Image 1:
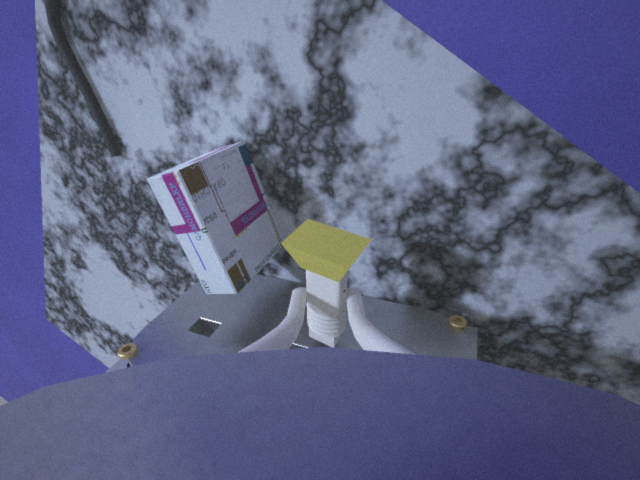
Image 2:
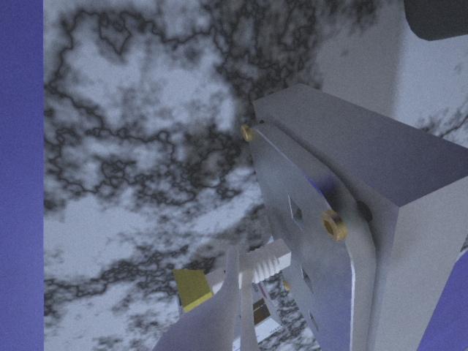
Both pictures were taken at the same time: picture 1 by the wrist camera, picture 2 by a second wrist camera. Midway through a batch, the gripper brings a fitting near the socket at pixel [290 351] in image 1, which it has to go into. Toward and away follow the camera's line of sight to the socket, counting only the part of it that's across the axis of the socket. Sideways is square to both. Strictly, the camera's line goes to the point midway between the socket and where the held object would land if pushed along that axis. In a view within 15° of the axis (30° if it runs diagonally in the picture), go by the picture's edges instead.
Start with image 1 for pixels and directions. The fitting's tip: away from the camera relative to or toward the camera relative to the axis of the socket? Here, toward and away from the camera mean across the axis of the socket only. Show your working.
Image 1: leading end at (326, 335), socket at (290, 351)
Image 2: leading end at (285, 251), socket at (306, 279)
Let g be the gap along the axis, d the offset away from image 1's camera, and s the offset to the right in image 1
s ≈ 13.6 mm
In image 1 it looks 3.1 mm out along the axis: 0.68 g + 0.73 d - 0.06 s = 3.1
In image 2 it looks 2.2 mm out along the axis: 0.98 g + 0.16 d - 0.11 s = 2.2
Solving: g = 3.4 mm, d = 2.2 mm
Answer: Away
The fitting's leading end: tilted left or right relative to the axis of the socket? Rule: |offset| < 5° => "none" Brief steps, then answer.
Leading end at (326, 335)
30 mm back along its center line: (326, 274)
If it were straight, that would be at (321, 267)
The difference has a component of 3.9 px right
At about 3.16 px/mm, that's 3.9 / 3.16 = 1.2 mm
Its tail end leans asin(1.2 / 30) = 2° that way, so its leading end points left
Answer: none
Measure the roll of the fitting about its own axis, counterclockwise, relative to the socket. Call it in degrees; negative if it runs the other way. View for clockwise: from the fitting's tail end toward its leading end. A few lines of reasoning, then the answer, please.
Across its leading end, its midline runs from (314, 330) to (337, 341)
Matched to the socket, that would run from (314, 331) to (338, 339)
So it's rolled about 8° clockwise
Answer: -8
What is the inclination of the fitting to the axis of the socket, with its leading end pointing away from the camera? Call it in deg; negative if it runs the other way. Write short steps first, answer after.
If it were straight, the fitting would be seen about 45° from end-on
It's seen about 38° from end-on
Its tail end leans 45 - 38 = 7° toward the camera, so its leading end points away from the camera
Answer: +7
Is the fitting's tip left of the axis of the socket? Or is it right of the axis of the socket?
Right
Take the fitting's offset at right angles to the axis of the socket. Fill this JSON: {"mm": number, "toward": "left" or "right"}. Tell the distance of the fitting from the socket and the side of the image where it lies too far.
{"mm": 13.6, "toward": "right"}
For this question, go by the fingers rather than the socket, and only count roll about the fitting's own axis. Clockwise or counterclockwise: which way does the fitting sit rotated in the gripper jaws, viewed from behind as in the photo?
Clockwise
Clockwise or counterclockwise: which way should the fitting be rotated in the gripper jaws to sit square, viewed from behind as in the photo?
Counterclockwise
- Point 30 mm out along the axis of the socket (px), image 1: (280, 284)
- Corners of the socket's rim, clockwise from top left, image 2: (300, 265), (311, 280), (313, 294), (303, 279)
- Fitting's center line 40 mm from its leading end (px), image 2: (192, 297)
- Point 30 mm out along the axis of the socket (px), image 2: (238, 312)
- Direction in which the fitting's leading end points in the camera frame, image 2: [0.91, -0.35, 0.24]
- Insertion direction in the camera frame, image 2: [0.92, -0.38, 0.11]
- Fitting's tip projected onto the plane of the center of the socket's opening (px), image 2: (293, 248)
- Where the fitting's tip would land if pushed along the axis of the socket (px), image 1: (326, 342)
